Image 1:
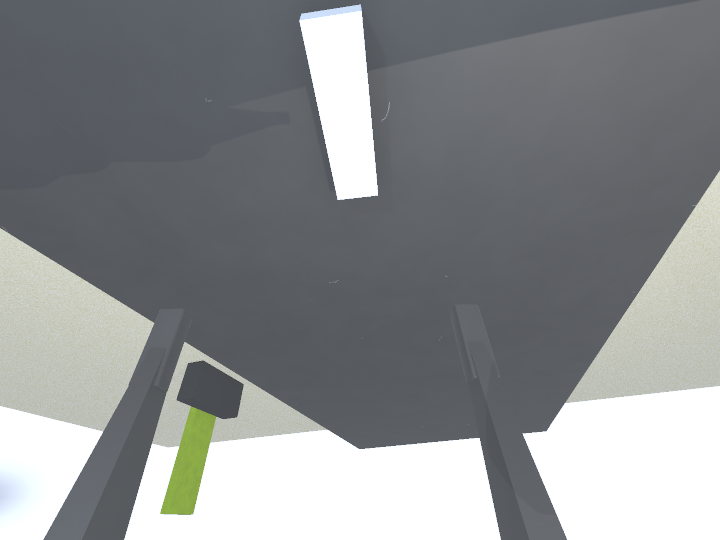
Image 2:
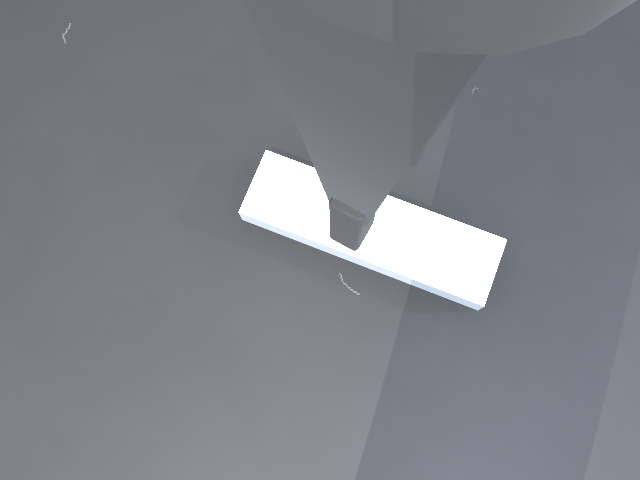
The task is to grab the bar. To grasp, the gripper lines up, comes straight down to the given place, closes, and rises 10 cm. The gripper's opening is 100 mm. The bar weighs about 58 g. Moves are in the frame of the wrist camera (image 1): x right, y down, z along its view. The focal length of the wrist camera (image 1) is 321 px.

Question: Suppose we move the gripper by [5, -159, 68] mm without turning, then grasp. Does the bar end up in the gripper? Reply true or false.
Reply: true

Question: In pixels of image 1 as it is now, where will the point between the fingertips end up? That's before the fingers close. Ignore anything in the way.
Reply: [344, 29]

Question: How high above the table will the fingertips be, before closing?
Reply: 7 mm
